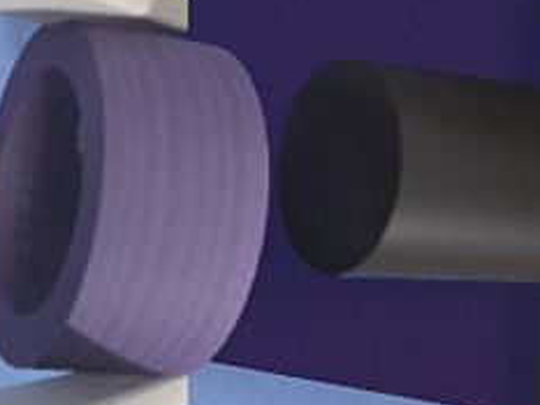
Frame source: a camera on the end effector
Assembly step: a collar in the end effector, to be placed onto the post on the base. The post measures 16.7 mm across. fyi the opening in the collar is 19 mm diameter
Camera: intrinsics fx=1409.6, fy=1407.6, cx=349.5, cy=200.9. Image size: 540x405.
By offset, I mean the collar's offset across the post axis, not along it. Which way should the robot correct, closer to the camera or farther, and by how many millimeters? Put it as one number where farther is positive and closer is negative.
-11 mm

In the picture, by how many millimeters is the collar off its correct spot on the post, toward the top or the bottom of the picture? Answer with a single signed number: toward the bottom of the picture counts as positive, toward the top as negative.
+4 mm

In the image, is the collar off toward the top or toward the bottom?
Bottom

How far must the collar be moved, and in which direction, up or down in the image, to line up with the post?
4 mm up

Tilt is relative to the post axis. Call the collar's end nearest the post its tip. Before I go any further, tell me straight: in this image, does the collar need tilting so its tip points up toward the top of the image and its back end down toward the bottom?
Yes

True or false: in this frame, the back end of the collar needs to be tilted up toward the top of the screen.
False

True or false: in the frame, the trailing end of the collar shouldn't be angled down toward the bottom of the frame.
False

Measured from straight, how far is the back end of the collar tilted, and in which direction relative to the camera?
3°, away from the camera
